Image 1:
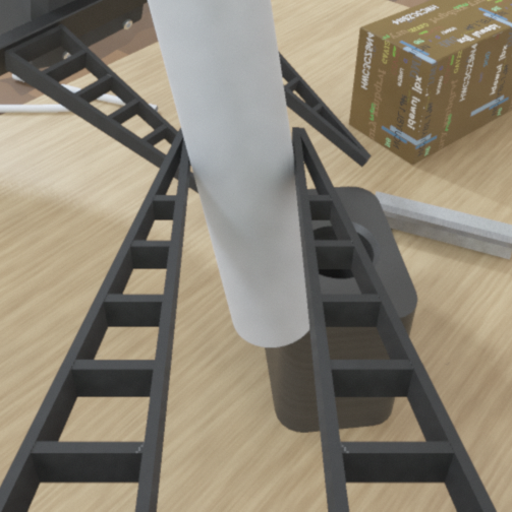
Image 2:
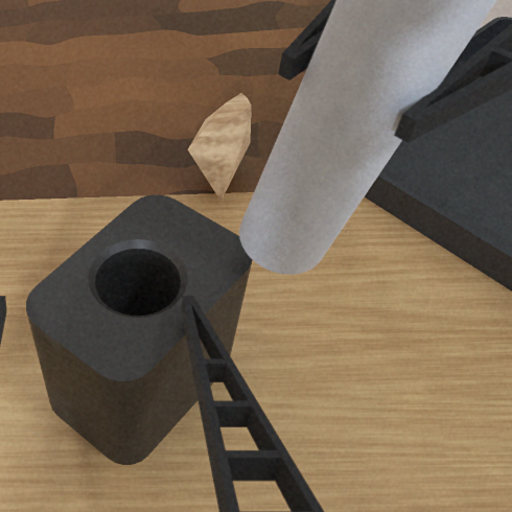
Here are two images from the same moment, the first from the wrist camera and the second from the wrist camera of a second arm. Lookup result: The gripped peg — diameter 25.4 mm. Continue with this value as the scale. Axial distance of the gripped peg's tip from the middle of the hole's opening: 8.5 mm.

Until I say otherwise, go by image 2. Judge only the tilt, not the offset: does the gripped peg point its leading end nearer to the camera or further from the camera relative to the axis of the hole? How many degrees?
further, 5°

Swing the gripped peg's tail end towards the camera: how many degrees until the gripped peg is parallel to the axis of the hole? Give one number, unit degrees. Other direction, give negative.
-5

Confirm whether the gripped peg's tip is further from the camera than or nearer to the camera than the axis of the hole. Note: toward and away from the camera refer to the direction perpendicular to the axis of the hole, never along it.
further

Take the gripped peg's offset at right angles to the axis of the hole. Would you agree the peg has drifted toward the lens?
No

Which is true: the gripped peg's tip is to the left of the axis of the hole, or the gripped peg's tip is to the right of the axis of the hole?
right
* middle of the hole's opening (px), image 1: [337, 247]
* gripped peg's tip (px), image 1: [274, 312]
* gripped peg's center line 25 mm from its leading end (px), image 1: [262, 254]
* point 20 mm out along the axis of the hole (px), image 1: [342, 204]
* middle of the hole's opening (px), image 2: [137, 276]
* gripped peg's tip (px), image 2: [282, 237]
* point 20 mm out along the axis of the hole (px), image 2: [137, 231]
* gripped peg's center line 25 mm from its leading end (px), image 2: [312, 181]
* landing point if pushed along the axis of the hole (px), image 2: [277, 256]
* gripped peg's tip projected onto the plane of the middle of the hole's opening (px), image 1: [273, 330]

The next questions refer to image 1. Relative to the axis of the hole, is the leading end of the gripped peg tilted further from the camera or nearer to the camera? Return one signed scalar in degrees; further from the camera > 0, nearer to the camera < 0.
1
